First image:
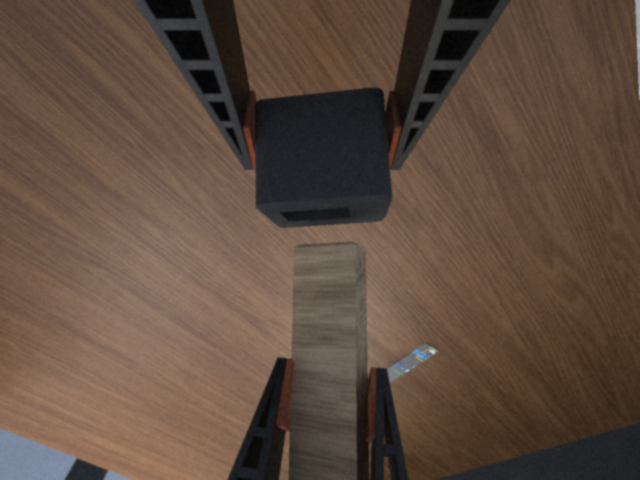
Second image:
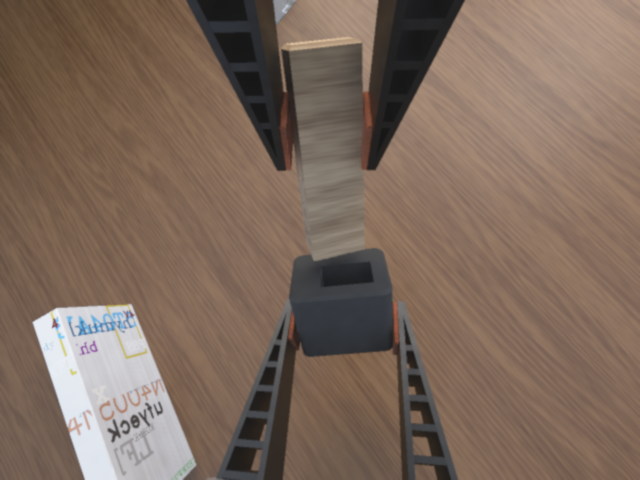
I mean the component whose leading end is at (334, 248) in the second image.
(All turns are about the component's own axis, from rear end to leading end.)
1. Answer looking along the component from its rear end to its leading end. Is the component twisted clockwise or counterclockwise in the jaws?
Counterclockwise

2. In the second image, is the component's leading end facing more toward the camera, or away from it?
Away

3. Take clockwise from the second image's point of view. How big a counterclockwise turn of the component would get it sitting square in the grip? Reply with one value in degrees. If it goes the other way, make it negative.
-16
